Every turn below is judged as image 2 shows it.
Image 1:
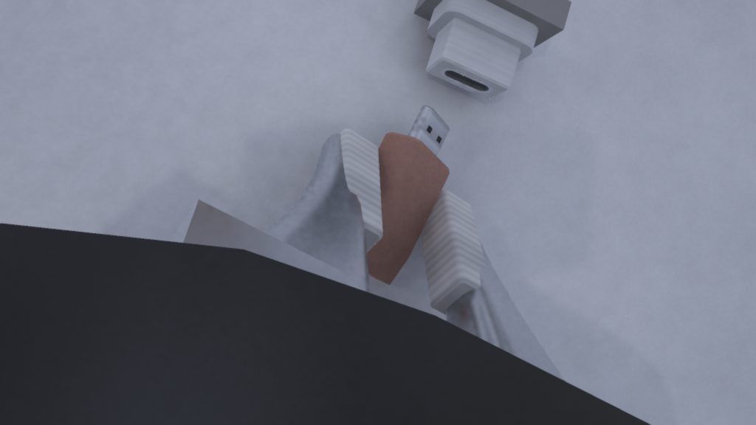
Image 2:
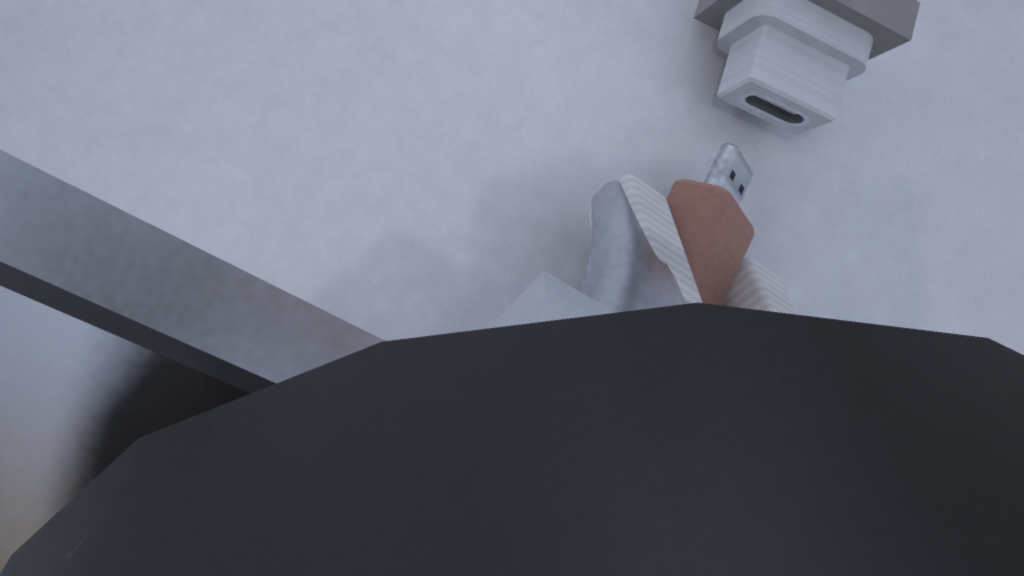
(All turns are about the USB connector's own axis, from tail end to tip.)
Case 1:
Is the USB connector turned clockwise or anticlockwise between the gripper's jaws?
clockwise
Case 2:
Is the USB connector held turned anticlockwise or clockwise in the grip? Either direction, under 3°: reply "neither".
clockwise
